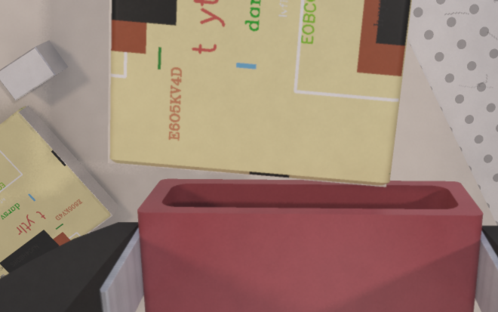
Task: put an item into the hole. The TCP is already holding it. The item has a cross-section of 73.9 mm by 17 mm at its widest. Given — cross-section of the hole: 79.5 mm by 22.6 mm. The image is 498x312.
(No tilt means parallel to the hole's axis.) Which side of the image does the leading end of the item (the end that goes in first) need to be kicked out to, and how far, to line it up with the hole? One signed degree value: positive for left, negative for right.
-5°
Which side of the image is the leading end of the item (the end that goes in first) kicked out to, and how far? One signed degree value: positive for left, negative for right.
5°
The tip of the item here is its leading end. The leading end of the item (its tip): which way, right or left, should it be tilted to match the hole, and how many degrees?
Right, 5°
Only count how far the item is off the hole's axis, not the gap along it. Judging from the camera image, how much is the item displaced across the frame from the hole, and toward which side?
16 mm toward the left
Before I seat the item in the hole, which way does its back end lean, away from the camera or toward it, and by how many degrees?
Away from the camera, by 3 degrees.
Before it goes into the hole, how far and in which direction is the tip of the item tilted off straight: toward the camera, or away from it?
3° toward the camera
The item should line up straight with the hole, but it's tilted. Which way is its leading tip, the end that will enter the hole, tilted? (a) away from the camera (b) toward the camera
b
